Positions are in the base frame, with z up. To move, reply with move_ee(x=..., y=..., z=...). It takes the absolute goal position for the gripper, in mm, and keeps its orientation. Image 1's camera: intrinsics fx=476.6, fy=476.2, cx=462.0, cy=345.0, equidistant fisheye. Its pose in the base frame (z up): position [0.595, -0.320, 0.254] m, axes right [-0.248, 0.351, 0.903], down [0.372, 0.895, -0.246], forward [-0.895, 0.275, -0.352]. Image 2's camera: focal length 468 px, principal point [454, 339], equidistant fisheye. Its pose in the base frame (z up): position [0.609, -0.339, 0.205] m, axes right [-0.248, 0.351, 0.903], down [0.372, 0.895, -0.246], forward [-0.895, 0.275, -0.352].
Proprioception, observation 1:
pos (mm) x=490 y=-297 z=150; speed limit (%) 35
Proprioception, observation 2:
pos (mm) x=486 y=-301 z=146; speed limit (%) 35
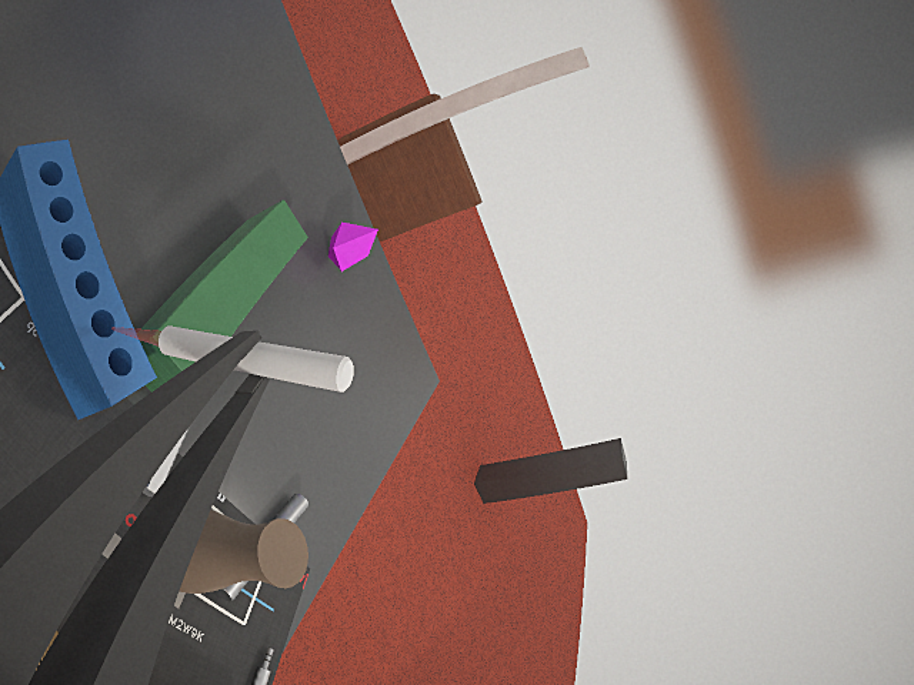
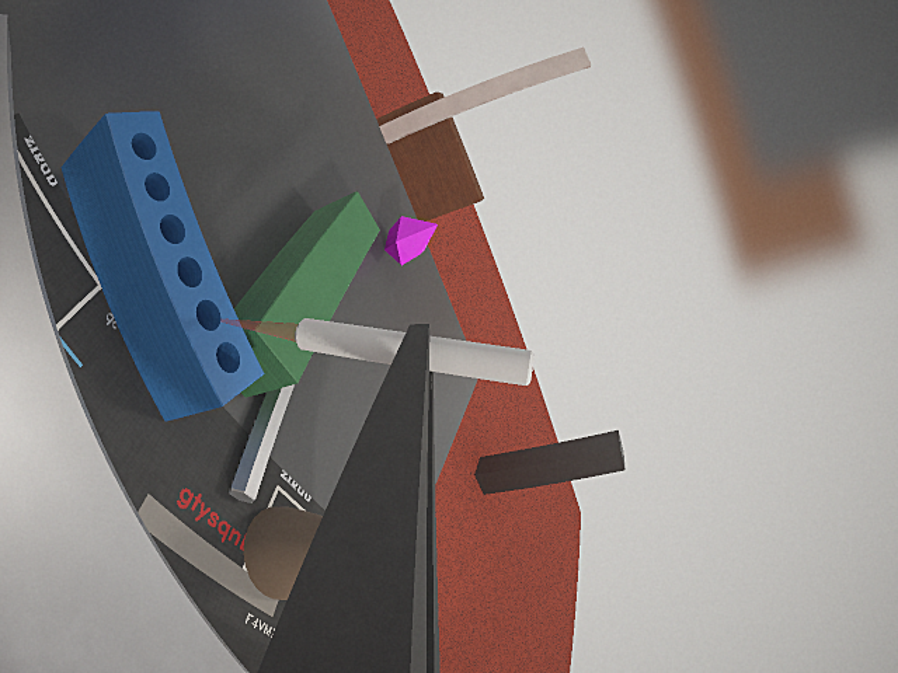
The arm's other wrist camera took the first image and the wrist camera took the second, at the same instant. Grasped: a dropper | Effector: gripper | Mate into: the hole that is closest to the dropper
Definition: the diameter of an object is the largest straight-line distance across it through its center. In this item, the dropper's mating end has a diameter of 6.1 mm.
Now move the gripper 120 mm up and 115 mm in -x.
move_ee(x=371, y=-301, z=266)
